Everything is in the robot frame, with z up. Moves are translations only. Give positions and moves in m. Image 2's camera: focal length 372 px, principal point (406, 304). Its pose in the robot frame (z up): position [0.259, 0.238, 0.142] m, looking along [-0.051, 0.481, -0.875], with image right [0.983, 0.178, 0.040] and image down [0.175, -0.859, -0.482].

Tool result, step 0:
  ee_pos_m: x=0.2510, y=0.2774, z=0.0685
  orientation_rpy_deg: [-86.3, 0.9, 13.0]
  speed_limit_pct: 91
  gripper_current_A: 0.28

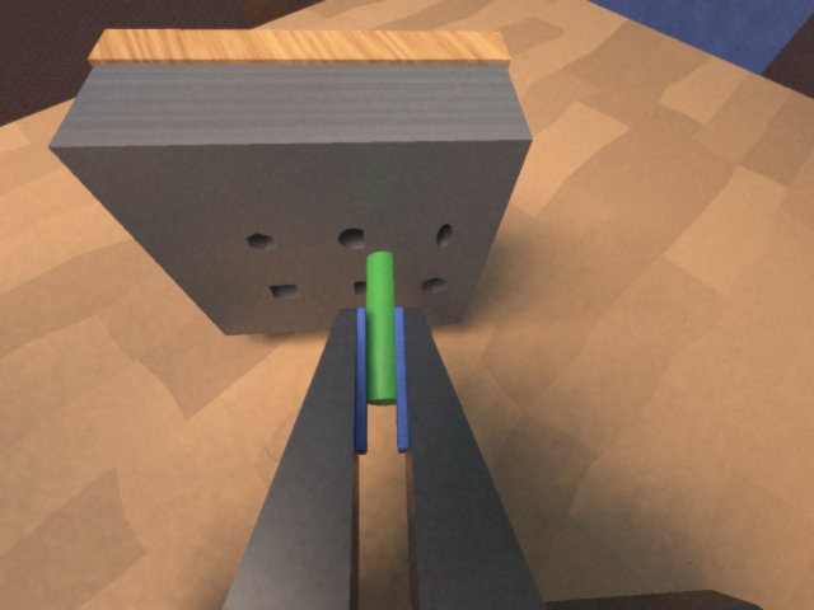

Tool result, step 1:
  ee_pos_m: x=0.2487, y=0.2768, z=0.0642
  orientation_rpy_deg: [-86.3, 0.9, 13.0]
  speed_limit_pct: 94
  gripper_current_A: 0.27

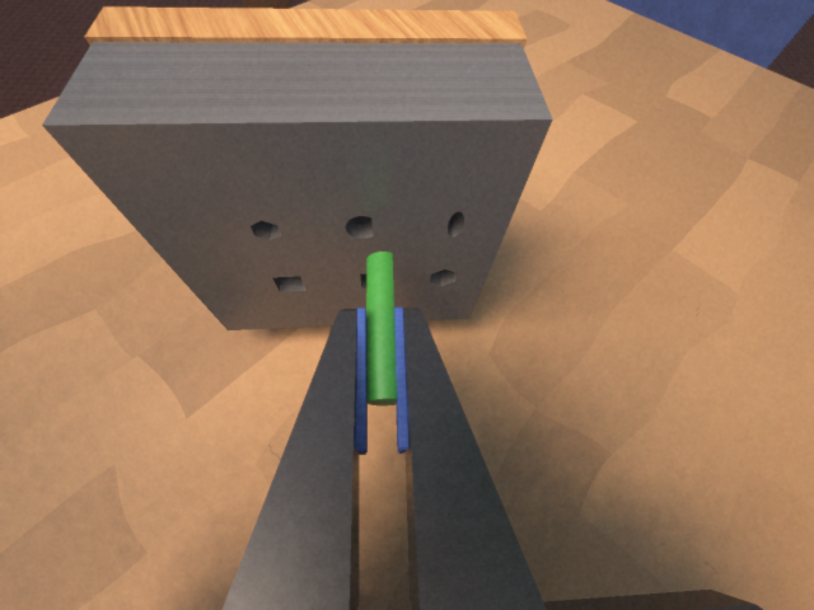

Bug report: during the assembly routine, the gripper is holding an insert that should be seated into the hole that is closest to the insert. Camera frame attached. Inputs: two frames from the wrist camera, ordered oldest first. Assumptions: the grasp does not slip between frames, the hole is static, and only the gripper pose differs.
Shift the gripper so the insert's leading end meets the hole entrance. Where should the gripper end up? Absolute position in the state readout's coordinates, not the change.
x=0.2422, y=0.2828, z=0.0683
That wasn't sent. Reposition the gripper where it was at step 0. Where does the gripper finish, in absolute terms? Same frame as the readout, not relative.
x=0.2510, y=0.2774, z=0.0685
